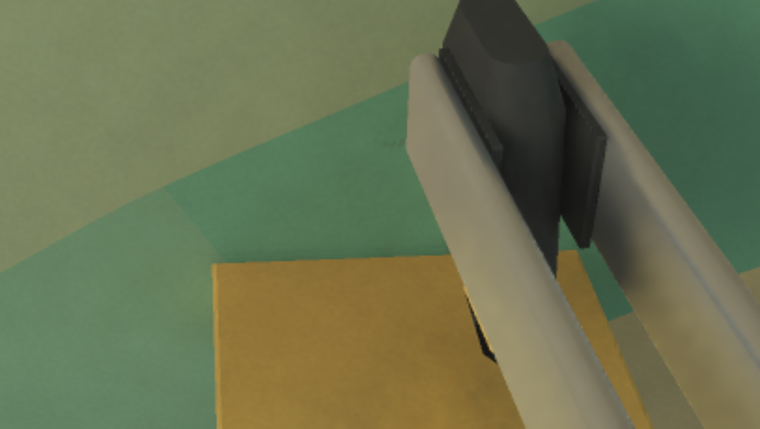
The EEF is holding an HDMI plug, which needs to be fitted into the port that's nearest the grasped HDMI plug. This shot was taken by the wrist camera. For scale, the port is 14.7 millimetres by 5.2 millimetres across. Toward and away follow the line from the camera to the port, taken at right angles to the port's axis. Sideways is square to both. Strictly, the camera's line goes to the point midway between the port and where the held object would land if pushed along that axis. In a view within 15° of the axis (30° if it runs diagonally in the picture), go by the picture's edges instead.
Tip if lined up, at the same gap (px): (498, 280)
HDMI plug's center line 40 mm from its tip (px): (501, 34)
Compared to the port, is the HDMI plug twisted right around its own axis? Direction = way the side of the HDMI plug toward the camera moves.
Yes
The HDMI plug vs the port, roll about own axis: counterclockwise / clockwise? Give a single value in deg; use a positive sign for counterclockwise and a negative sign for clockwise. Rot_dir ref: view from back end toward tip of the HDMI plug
5
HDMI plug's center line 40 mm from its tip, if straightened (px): (519, 33)
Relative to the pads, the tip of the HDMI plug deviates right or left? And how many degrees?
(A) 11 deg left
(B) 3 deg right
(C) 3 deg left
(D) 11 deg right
B
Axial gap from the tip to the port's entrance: 7.2 mm
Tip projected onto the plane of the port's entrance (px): (492, 359)
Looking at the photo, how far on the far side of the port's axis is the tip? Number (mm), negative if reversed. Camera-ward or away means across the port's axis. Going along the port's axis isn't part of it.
-6.1
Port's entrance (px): (495, 321)
